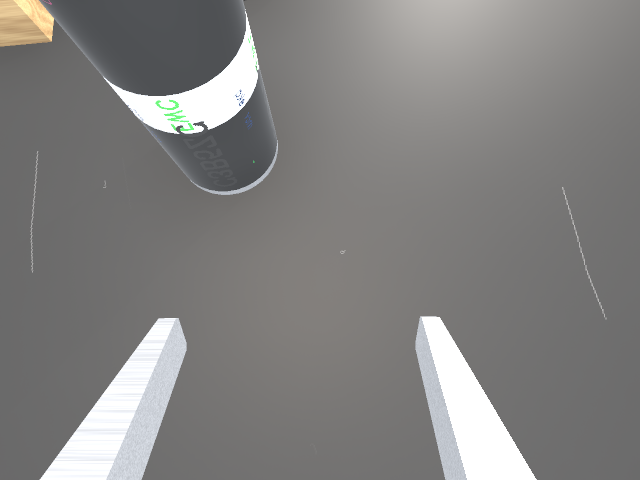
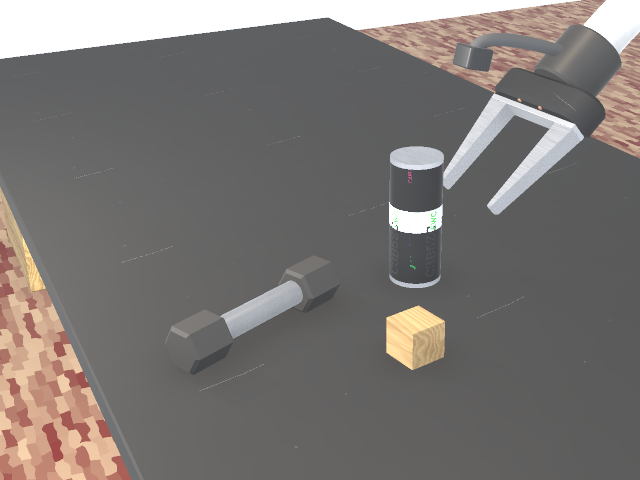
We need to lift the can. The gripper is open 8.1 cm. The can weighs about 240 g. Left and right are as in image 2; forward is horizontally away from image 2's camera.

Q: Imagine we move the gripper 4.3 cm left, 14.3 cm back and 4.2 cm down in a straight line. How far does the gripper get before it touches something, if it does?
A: About 10.3 cm
